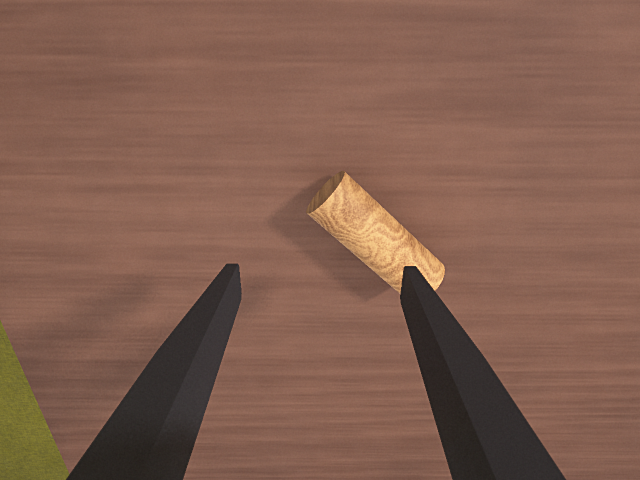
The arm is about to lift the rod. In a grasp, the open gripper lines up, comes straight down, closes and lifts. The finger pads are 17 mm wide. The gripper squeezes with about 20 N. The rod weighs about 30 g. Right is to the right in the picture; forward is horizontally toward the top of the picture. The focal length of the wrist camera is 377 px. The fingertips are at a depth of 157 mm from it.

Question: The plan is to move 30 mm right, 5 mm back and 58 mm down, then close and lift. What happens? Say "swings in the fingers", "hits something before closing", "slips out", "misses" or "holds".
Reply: holds

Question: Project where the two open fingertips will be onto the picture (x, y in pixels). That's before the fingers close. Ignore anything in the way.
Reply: (315, 233) and (435, 235)
